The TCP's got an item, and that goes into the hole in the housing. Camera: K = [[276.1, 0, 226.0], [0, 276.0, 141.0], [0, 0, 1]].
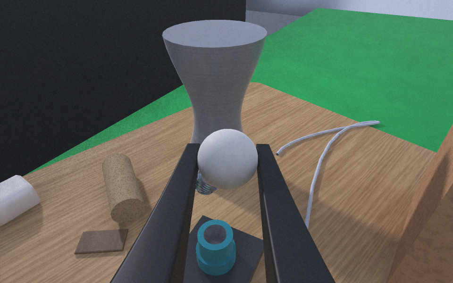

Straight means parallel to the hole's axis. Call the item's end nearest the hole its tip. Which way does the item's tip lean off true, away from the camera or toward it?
Away
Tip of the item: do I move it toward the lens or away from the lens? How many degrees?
Toward the lens, 25°
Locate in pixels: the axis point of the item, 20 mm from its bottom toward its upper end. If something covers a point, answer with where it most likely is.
(218, 168)
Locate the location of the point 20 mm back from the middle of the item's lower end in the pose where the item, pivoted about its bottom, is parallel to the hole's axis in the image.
(202, 154)
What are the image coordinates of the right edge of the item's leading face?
(215, 184)
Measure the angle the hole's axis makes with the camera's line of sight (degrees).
36
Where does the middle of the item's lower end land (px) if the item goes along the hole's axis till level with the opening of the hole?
(208, 237)
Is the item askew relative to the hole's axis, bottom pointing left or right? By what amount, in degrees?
22° left
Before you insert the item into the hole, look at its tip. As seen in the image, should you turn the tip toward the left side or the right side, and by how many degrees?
The right side, 22 degrees
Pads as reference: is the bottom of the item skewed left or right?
left
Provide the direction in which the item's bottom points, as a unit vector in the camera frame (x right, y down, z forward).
[-0.41, 0.48, 0.78]
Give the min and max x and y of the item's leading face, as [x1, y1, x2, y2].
[192, 172, 215, 195]
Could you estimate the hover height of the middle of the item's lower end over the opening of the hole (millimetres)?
48
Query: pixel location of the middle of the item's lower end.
(204, 183)
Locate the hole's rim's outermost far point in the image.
(214, 224)
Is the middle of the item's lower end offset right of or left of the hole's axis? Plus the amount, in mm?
5 mm left
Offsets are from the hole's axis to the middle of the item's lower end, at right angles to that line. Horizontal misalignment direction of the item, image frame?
left
